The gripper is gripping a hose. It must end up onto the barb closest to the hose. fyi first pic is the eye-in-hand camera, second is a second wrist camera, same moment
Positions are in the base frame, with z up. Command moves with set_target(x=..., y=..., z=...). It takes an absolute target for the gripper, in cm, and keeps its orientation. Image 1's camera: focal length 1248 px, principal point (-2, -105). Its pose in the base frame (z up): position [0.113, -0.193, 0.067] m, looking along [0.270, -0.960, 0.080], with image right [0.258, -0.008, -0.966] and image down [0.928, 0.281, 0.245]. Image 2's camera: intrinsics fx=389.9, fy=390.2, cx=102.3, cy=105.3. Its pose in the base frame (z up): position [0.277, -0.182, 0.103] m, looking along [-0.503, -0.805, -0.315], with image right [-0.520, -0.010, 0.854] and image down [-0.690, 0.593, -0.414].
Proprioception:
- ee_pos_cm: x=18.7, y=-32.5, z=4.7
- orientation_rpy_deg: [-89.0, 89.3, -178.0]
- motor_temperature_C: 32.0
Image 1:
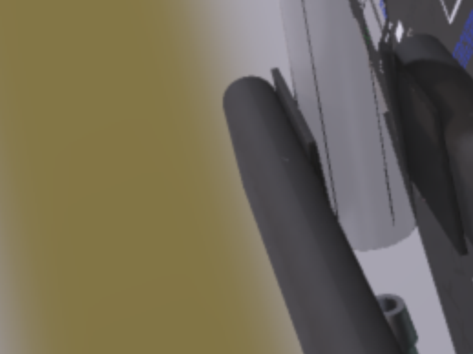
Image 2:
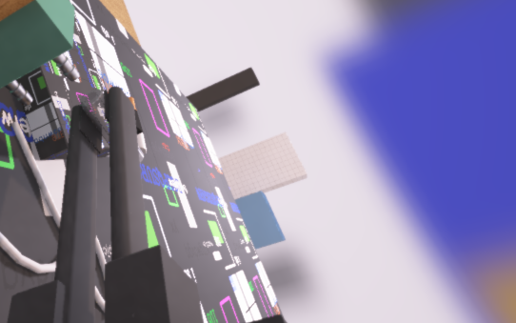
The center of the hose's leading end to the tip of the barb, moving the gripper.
set_target(x=19.9, y=-32.5, z=4.7)

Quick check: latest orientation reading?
[-89.0, 89.3, -178.0]
